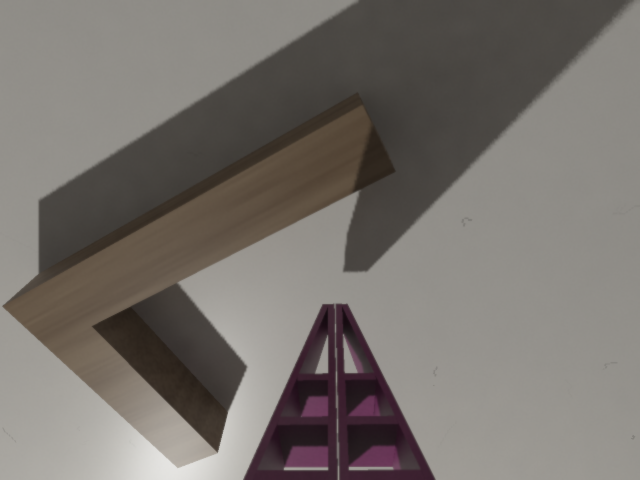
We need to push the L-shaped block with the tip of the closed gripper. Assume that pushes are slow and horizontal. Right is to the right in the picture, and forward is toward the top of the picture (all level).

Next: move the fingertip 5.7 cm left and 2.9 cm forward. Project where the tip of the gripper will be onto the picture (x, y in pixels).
[124, 227]

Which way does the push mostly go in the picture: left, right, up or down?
left

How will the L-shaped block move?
It slides, and turns counterclockwise by about 25° (seen from above).

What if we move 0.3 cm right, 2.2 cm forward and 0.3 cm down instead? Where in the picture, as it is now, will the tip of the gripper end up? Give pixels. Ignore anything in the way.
[346, 247]

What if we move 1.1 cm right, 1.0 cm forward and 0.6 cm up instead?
[375, 301]

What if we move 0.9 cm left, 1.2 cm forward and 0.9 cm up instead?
[301, 301]
